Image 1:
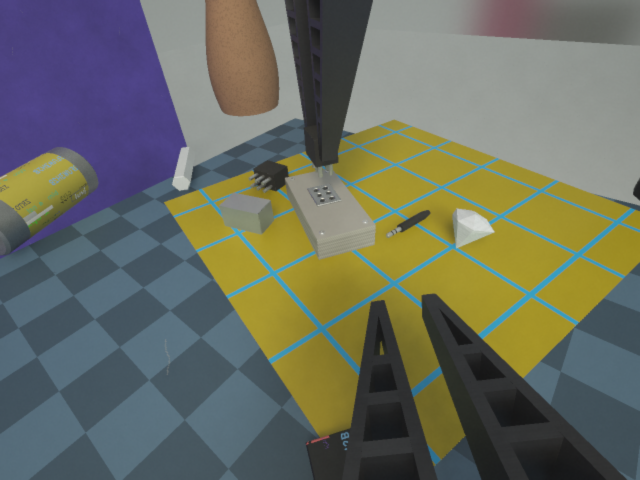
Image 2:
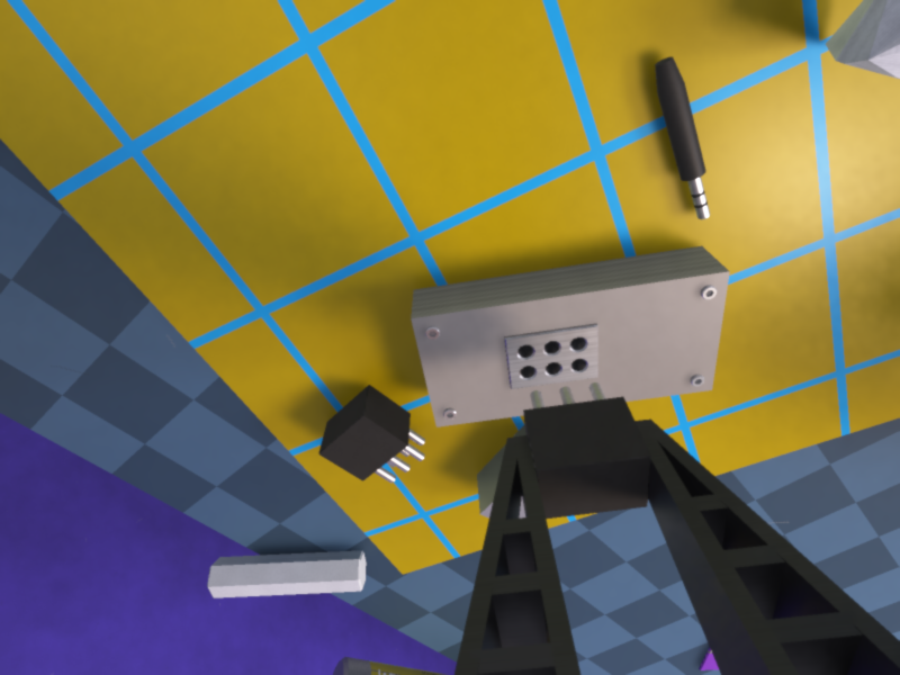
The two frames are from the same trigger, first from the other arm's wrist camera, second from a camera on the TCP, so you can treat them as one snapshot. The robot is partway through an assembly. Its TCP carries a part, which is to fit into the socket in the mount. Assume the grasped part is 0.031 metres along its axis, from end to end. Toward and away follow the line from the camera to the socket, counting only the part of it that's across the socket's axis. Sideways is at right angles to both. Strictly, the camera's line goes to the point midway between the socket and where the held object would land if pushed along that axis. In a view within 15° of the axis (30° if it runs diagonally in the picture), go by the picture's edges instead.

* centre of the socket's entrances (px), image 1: (323,193)
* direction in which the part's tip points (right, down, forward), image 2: [-0.02, -0.54, 0.84]
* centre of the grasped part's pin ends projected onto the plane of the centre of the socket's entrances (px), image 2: (552,359)
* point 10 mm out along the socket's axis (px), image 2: (559,378)
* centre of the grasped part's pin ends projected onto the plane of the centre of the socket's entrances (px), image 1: (323,193)

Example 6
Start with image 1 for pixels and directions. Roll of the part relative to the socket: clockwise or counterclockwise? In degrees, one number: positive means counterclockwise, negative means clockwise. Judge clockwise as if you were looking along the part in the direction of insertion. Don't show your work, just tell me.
0

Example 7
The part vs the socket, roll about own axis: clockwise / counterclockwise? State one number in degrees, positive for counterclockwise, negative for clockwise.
0
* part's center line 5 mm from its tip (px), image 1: (322,164)
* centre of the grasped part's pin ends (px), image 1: (322,170)
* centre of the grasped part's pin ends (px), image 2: (565,402)
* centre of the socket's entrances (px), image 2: (552,359)
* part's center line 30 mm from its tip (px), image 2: (592,487)
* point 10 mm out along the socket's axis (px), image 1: (323,182)
